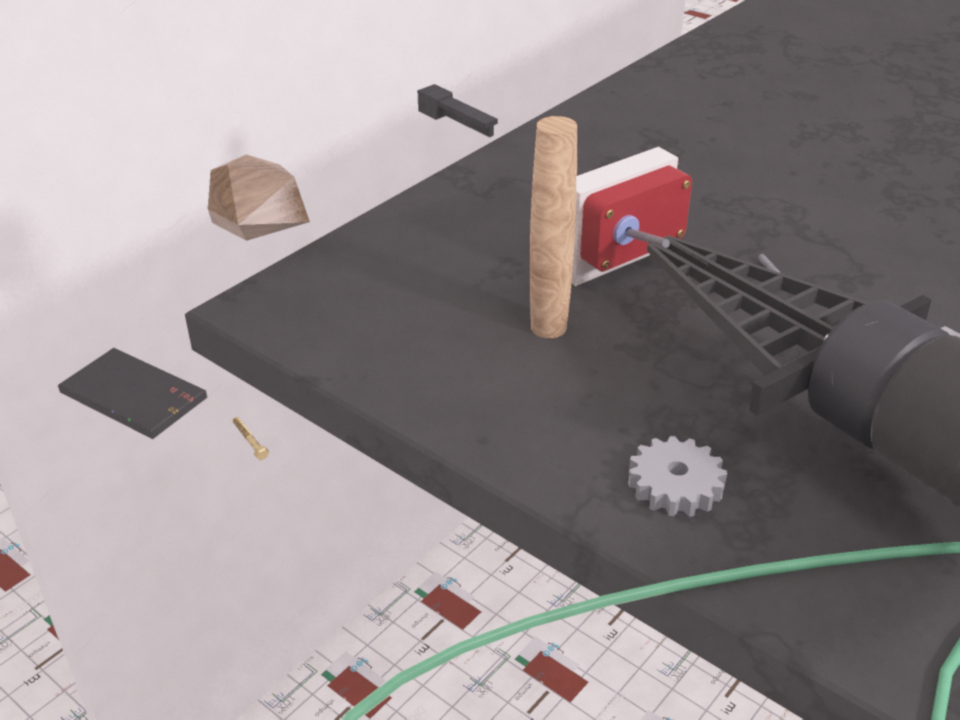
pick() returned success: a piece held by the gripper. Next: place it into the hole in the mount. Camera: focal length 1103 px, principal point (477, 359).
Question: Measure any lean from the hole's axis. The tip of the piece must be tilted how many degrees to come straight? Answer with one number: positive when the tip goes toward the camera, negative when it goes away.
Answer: +17°
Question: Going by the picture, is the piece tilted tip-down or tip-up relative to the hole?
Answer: tip-down
